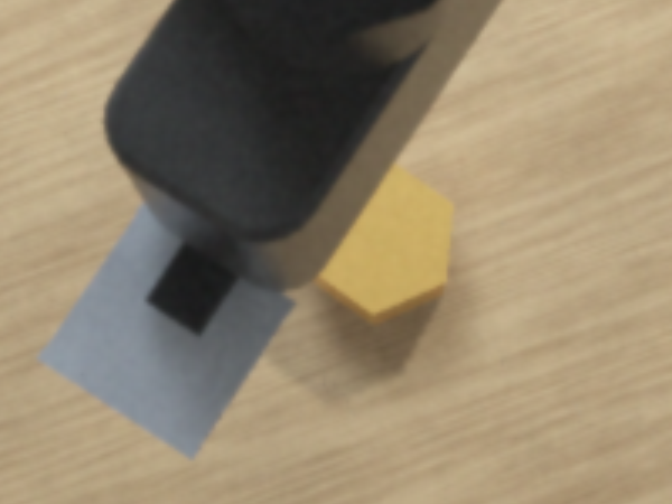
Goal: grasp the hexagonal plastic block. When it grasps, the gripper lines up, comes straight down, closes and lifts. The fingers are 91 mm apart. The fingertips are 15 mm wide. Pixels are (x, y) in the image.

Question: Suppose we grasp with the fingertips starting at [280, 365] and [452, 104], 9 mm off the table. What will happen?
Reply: It's held firmly, and lifts cleanly.
